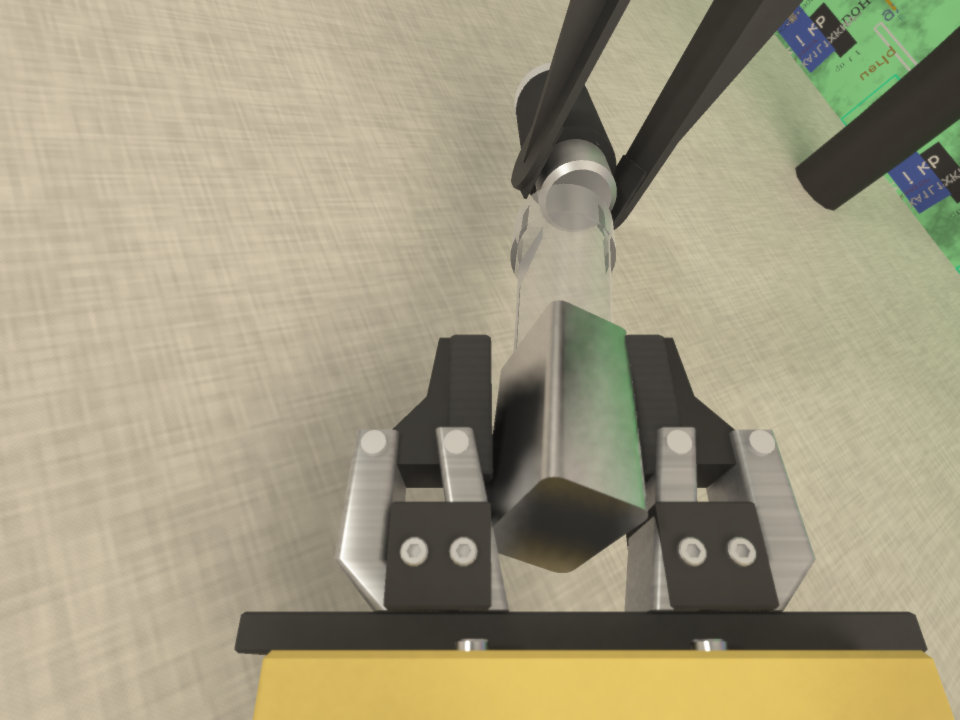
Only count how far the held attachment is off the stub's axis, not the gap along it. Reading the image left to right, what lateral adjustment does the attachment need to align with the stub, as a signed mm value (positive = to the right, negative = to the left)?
+6 mm

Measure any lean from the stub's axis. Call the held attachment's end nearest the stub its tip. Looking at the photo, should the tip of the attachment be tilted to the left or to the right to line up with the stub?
To the left.
